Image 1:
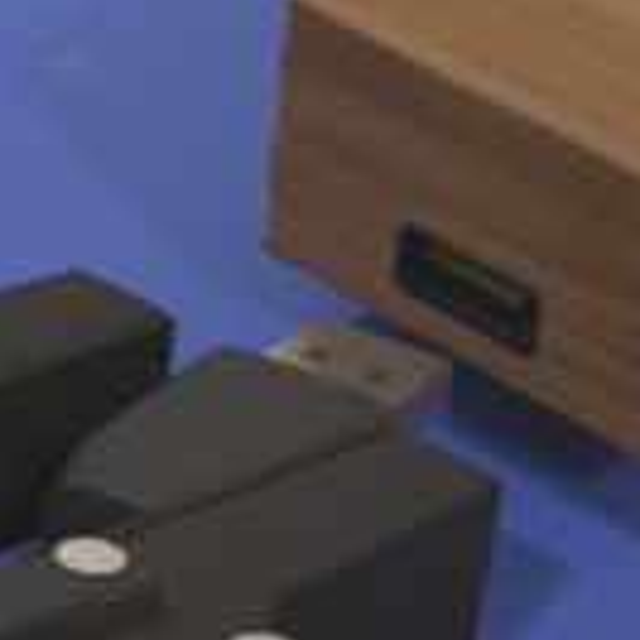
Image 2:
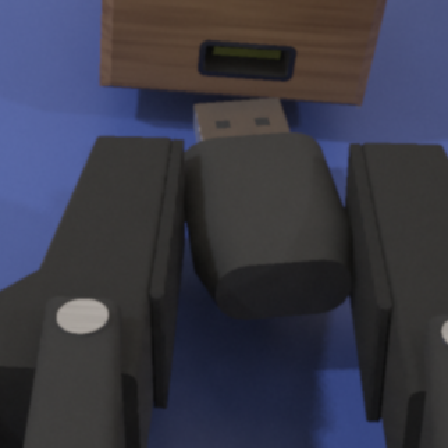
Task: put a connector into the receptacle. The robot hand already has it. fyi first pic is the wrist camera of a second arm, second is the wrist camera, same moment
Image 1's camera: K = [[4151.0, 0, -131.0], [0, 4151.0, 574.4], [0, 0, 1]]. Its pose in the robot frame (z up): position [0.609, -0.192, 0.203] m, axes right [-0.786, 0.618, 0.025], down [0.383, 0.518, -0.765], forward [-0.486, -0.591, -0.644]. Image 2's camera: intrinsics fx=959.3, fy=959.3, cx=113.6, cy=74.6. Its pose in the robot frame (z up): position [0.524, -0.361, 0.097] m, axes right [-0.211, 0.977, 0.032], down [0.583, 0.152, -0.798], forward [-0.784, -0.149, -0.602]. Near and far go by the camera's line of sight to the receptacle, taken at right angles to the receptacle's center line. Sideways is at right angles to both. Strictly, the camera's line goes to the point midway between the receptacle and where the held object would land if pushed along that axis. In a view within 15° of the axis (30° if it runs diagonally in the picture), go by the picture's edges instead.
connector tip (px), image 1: [384, 362]
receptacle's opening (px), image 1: [466, 290]
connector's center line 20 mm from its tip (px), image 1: [242, 469]
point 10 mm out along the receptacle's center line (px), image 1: [384, 344]
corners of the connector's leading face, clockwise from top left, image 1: [319, 313], [454, 360], [450, 411], [315, 364]
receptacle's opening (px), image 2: [246, 61]
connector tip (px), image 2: [236, 113]
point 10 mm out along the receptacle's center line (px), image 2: [248, 103]
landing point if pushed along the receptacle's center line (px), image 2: [235, 79]
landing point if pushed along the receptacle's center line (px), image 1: [448, 319]

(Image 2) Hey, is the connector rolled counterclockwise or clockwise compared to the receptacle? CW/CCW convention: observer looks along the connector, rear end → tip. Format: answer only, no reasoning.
counterclockwise

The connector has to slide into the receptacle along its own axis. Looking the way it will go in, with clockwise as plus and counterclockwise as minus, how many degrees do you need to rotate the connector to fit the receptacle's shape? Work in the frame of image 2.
+6°

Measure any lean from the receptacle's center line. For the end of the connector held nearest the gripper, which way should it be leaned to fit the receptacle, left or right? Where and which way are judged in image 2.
left

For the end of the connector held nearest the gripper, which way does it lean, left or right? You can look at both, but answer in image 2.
right

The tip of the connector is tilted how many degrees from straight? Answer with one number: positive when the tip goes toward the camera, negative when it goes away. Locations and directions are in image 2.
-4°

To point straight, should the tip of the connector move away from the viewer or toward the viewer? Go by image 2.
toward

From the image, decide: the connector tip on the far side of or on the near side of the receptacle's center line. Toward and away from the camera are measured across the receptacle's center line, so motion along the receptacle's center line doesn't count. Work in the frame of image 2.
far side

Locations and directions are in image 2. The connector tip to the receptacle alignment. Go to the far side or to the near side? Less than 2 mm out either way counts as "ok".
near side

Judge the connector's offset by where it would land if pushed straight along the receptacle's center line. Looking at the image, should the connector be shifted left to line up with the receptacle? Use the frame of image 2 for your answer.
No

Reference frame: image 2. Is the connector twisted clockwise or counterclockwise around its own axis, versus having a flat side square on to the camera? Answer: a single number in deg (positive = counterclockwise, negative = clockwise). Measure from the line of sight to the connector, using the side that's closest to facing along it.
-12

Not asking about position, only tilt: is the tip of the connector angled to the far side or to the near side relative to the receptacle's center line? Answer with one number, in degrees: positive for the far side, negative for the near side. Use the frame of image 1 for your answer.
+8

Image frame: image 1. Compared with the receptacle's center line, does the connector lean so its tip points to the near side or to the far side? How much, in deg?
far side, 8°
